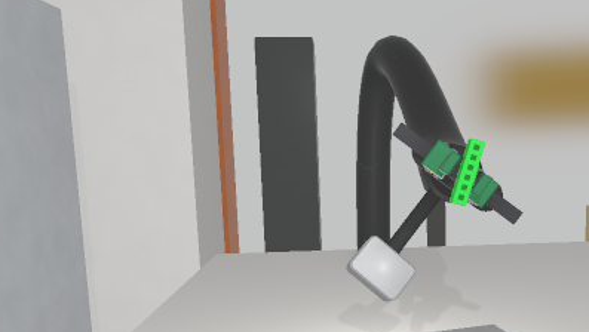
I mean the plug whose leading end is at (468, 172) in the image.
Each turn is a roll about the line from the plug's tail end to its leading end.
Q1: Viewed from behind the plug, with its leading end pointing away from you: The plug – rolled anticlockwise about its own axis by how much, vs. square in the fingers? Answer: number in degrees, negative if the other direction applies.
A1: -20

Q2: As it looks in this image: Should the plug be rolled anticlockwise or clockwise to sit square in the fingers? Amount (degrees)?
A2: Clockwise, 20°

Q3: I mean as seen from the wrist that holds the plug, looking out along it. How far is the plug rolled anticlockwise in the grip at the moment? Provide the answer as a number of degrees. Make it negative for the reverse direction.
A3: -20
